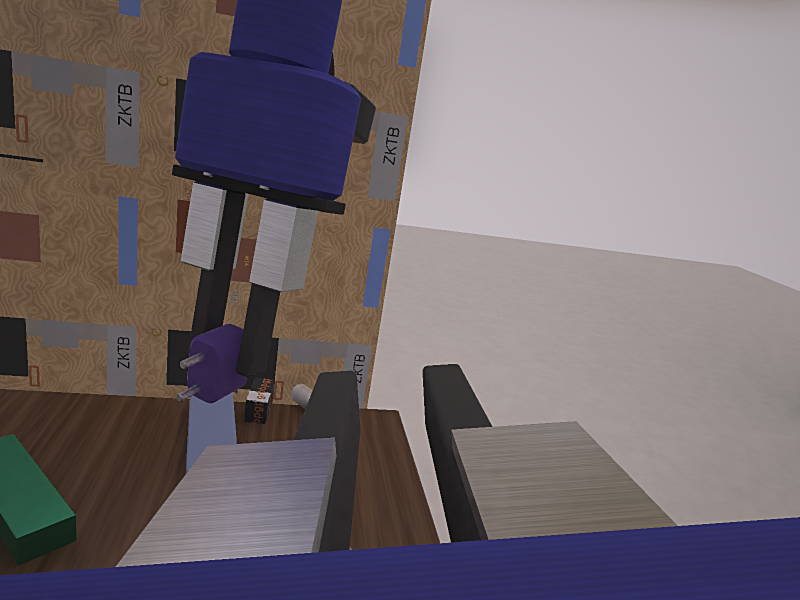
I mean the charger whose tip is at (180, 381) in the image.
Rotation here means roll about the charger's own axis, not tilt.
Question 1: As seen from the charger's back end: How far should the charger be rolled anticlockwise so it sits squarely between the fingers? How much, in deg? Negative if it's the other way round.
-4

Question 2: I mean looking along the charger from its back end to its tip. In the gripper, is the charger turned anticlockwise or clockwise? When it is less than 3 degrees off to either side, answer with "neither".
Anticlockwise

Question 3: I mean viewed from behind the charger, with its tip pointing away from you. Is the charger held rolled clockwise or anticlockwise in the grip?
Anticlockwise
